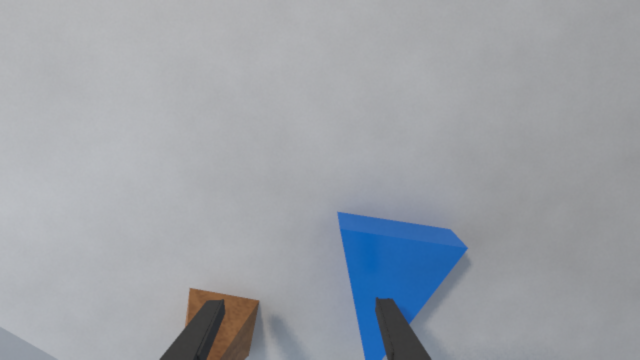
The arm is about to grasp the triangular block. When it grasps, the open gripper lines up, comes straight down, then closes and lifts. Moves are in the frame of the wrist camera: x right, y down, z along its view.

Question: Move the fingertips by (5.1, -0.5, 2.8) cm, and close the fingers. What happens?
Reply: It's held firmly, and lifts cleanly.
